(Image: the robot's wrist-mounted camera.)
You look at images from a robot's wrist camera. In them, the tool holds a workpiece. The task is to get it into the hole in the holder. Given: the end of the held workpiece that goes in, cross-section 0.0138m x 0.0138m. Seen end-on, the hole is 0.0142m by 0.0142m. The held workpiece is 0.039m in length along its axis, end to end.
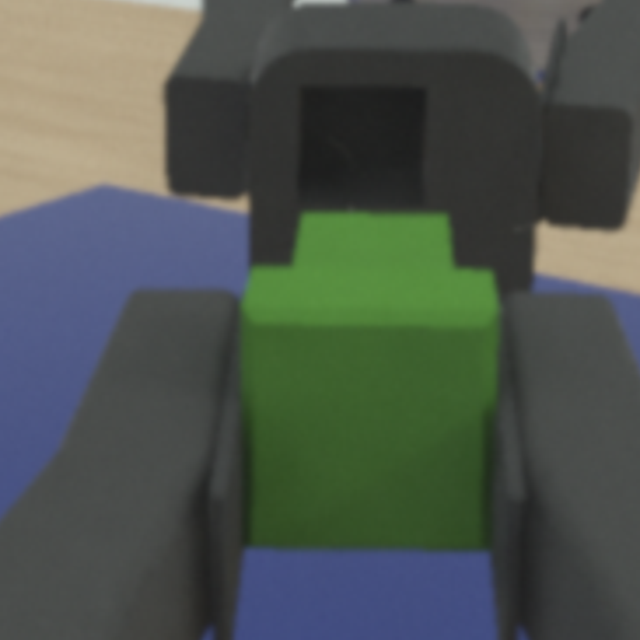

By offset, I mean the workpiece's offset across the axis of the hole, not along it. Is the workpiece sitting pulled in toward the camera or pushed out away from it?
Pushed out away from the camera, 3.3 mm.
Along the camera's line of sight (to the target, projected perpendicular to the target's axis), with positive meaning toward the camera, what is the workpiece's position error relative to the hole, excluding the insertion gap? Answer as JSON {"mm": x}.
{"mm": -3.3}
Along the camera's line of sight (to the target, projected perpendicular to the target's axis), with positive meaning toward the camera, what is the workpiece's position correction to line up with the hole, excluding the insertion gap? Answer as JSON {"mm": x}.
{"mm": 3.3}
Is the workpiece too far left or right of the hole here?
right
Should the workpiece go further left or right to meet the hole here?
left
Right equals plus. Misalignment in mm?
1.6 mm
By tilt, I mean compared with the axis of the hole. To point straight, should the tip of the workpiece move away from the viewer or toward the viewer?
toward
